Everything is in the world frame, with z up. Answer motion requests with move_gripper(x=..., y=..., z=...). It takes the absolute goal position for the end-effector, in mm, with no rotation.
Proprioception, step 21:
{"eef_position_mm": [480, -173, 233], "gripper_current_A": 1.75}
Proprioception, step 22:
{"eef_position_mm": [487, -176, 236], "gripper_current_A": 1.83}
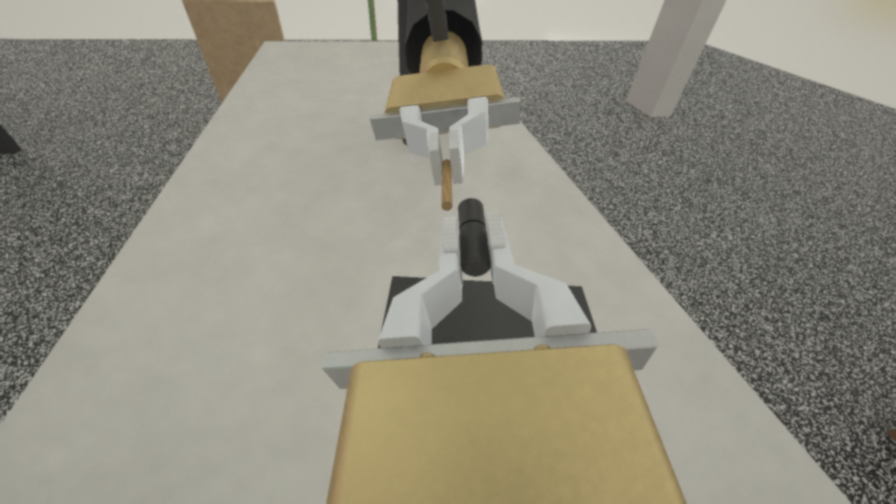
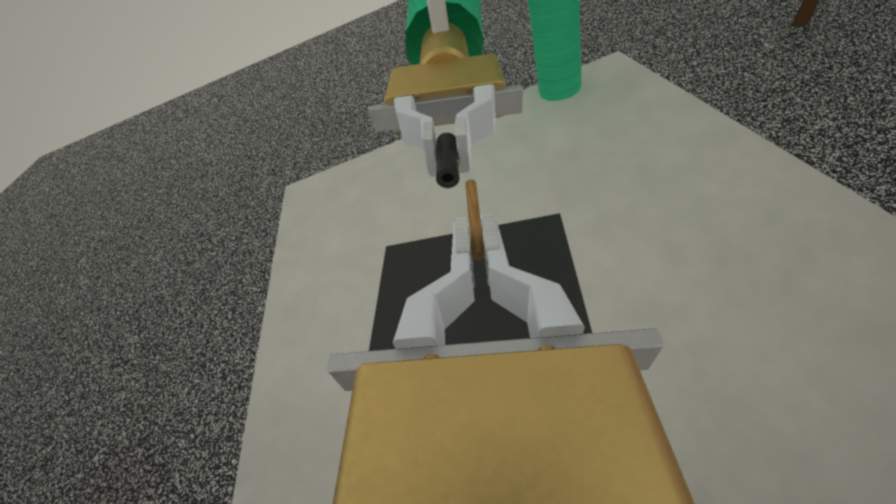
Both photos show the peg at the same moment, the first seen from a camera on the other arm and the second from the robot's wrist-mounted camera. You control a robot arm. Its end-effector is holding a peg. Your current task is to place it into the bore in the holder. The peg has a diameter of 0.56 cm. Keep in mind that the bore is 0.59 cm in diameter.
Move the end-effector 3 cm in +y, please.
move_gripper(x=487, y=-146, z=236)
